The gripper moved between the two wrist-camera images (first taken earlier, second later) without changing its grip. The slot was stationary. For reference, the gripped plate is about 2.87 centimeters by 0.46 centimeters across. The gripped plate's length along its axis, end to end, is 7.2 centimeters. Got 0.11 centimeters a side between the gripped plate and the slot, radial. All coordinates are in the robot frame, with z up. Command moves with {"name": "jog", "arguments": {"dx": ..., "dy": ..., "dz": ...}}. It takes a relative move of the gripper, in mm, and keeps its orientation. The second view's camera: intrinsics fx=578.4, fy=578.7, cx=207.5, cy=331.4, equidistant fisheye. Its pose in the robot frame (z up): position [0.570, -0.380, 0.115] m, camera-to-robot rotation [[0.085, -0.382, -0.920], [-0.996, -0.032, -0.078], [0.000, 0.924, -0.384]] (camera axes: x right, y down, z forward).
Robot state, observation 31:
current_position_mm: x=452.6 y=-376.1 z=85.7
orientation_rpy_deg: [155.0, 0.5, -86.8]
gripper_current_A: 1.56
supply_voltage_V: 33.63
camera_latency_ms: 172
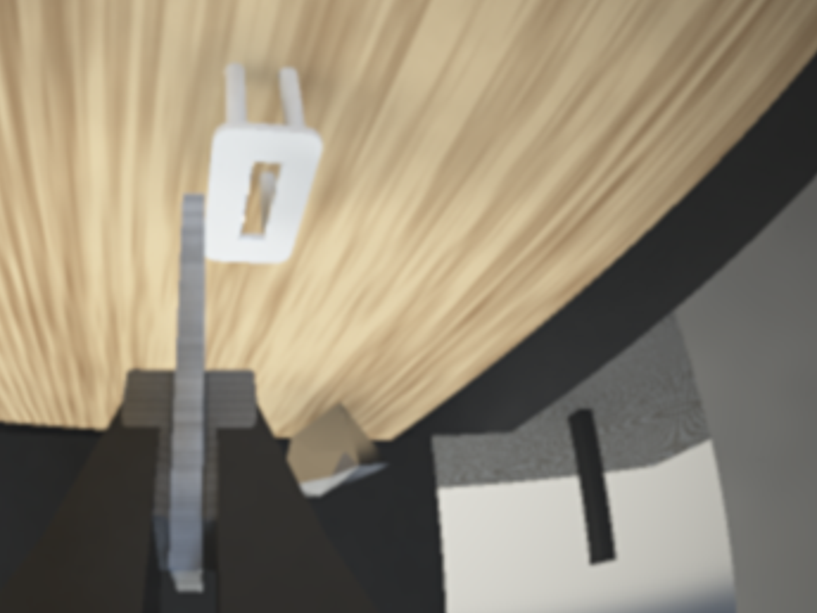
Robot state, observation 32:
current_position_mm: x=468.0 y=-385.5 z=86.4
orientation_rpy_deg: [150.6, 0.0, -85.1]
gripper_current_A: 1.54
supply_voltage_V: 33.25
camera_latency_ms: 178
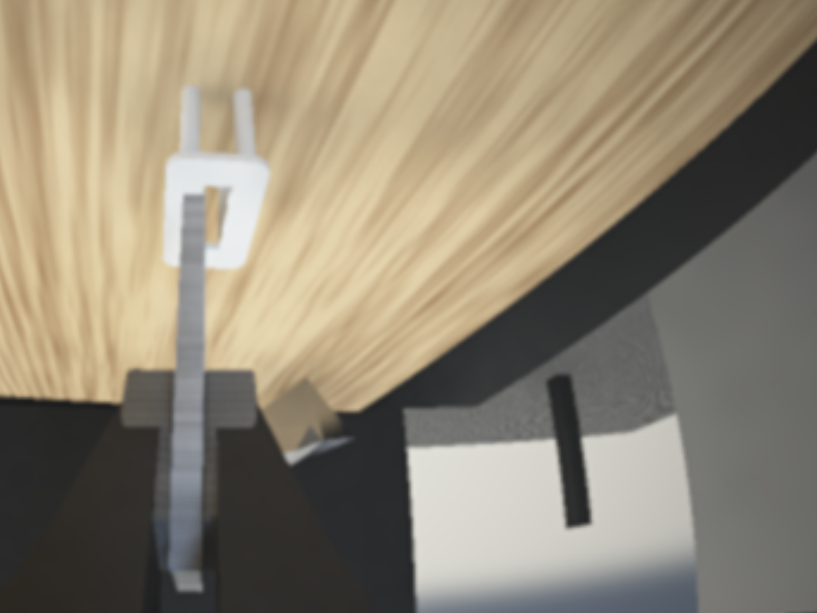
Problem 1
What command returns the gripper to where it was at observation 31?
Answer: {"name": "jog", "arguments": {"dx": -15.4, "dy": 9.4, "dz": -0.7}}
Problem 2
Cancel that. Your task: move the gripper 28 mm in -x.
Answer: {"name": "jog", "arguments": {"dx": -28.0, "dy": 0.0, "dz": 0.0}}
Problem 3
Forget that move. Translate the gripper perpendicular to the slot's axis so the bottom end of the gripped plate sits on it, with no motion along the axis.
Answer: {"name": "jog", "arguments": {"dx": -22.3, "dy": -6.0, "dz": 0.0}}
